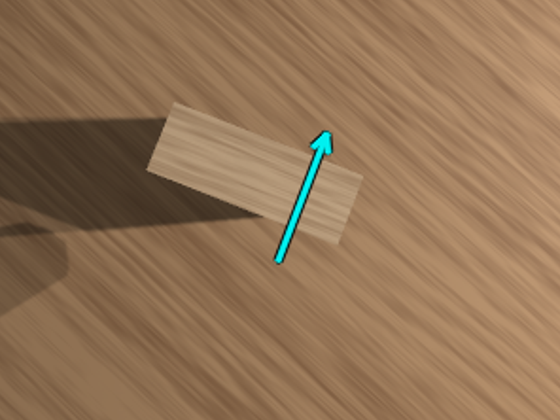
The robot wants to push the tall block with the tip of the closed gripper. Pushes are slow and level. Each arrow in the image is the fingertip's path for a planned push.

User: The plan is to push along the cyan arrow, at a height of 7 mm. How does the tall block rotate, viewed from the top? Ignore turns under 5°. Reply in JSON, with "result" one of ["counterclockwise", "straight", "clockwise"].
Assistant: {"result": "counterclockwise"}

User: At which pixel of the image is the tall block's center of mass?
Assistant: (260, 168)

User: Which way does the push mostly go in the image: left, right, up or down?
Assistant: up
